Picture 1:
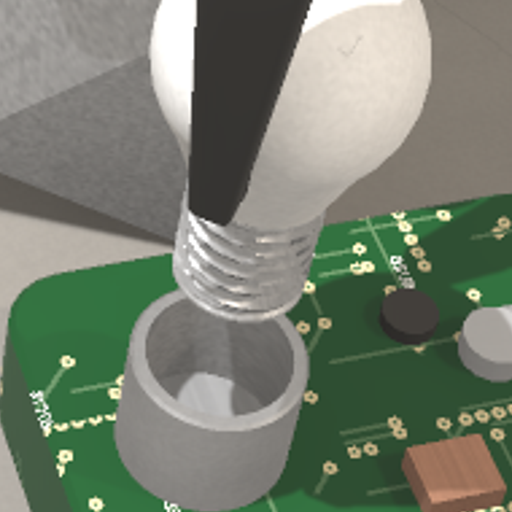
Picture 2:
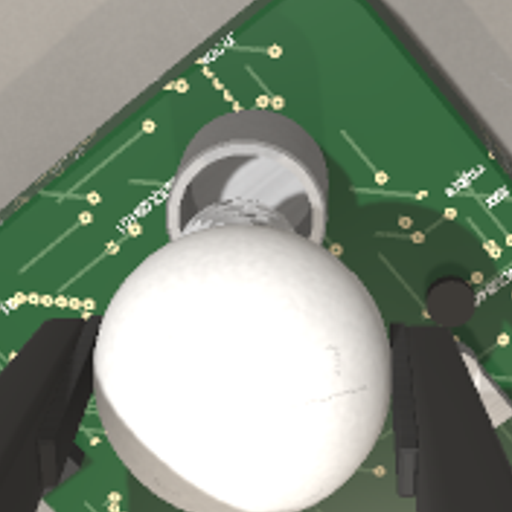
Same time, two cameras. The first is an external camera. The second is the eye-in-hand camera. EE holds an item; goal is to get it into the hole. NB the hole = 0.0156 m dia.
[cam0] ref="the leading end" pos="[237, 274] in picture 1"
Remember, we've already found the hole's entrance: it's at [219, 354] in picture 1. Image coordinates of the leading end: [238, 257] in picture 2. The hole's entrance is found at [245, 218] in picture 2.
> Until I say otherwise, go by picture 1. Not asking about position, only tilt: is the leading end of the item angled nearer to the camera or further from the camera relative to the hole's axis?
nearer
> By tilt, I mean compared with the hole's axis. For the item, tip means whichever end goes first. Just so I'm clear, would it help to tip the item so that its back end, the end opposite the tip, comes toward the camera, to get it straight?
Yes
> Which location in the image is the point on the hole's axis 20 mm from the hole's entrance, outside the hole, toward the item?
[246, 232]
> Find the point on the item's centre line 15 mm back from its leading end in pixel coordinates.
[262, 169]
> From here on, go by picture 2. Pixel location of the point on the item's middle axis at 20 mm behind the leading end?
[241, 328]
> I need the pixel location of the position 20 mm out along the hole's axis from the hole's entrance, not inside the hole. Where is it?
[232, 280]
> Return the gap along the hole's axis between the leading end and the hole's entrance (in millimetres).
13.2 mm
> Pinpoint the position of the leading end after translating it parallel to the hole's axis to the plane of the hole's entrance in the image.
[246, 218]
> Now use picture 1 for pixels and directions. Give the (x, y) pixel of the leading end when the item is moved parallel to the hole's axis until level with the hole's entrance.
[220, 352]
